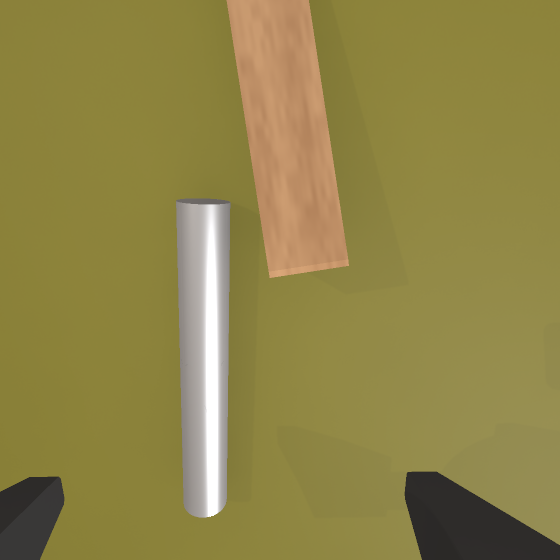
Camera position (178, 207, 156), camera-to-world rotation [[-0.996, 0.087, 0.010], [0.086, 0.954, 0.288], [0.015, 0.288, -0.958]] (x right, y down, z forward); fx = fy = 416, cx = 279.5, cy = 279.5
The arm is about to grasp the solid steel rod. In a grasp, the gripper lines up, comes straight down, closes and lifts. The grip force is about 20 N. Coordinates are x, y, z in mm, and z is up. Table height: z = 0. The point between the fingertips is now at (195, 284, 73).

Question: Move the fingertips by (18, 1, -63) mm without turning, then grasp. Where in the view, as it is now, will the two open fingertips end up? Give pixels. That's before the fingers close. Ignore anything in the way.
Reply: (96, 368) and (311, 366)

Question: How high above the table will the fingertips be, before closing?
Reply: 9 mm

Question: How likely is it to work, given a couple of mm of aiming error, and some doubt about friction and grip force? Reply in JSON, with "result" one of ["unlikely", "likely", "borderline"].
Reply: {"result": "borderline"}

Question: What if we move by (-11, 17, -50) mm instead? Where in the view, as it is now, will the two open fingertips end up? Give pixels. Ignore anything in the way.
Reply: (168, 421) and (394, 418)

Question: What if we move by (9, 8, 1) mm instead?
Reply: (31, 520) and (368, 515)

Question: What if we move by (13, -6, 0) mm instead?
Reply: (4, 473) and (352, 469)
